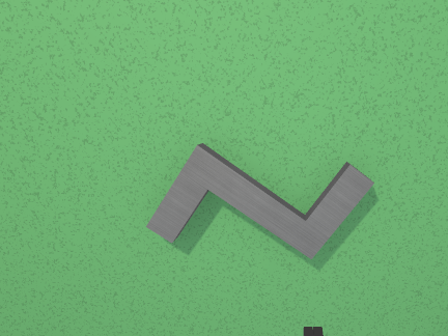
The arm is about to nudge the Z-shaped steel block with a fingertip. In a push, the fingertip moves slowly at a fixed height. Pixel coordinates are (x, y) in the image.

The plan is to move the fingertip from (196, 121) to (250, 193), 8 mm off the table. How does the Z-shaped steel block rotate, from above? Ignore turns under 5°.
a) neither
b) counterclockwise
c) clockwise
b
